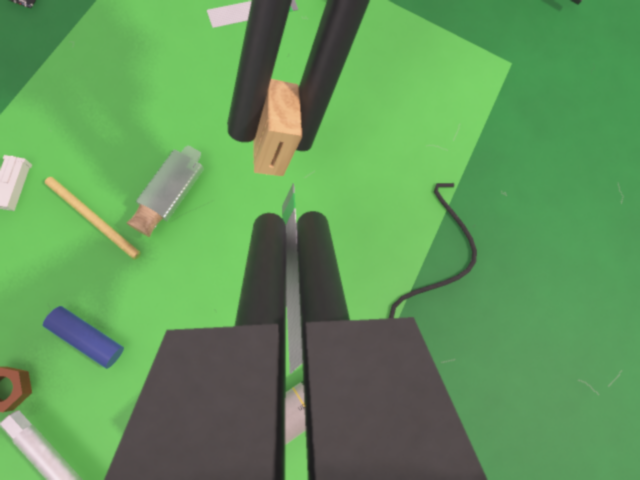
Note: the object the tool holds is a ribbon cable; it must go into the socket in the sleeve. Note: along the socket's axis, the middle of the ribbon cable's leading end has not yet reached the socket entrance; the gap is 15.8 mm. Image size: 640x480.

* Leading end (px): (287, 195)
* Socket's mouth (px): (276, 155)
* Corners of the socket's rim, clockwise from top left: (279, 142), (283, 142), (273, 167), (269, 166)
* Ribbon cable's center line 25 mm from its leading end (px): (291, 259)
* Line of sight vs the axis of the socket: 54 degrees
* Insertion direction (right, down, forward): [-0.07, -0.90, 0.43]
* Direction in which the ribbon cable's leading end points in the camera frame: [-0.08, -0.87, 0.49]
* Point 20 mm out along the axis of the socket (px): (278, 203)
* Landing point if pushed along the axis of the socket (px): (286, 157)
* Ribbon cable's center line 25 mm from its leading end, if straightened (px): (290, 261)
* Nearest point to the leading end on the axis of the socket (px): (277, 193)

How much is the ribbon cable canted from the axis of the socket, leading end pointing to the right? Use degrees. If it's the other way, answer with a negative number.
-1

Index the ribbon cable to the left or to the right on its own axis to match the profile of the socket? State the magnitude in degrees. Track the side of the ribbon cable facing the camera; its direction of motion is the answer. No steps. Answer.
0 degrees

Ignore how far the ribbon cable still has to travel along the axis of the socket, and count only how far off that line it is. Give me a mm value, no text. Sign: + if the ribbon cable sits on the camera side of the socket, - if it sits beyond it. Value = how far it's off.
-1.7

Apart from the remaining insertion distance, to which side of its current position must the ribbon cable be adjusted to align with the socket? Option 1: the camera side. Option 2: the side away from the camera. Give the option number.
1

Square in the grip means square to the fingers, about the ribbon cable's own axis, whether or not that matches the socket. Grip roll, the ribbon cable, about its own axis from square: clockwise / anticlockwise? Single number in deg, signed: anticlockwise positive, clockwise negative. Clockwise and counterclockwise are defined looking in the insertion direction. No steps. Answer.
-18

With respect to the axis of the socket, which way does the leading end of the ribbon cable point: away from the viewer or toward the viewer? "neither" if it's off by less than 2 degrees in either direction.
Away
